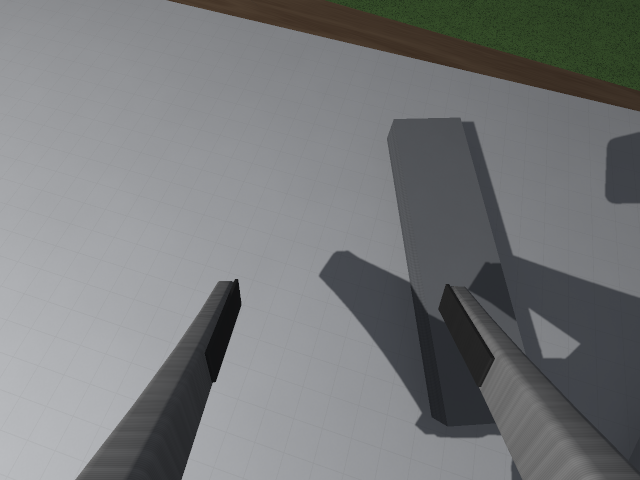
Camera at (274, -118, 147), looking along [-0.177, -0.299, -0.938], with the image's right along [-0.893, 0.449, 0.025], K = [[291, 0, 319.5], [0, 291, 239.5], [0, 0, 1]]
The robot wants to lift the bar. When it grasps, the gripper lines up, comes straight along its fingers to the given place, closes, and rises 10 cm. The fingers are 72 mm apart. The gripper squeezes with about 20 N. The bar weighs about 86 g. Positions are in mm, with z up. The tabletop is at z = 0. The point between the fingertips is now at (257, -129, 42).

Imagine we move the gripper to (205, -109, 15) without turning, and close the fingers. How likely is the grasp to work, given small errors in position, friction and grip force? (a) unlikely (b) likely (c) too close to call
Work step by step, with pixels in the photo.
Open fingertips: (377, 291) and (533, 295)
Their height above the table: 15 mm
Way in: clear.
The fingers overlap it by 10 mm from their tips.
Width at the pads: 38 mm
Once gripped, the pads press on it head-on.
Weight: about 86 g
Center of mass: (447, 248)
The pads can hold that.
Answer: b

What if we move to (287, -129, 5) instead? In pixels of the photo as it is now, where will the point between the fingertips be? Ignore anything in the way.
(276, 337)
